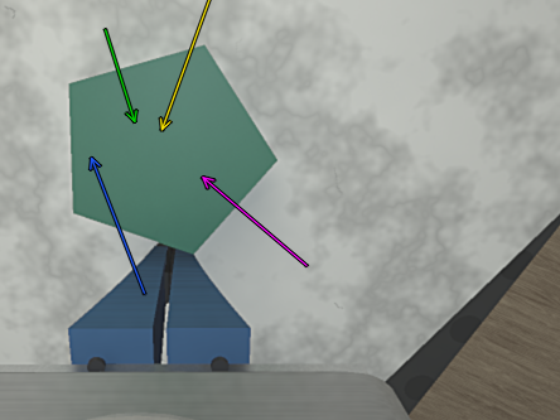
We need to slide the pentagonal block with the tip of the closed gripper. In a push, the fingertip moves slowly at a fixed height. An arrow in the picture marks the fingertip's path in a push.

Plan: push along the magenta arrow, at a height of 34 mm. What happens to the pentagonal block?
It slides along with almost no turn.
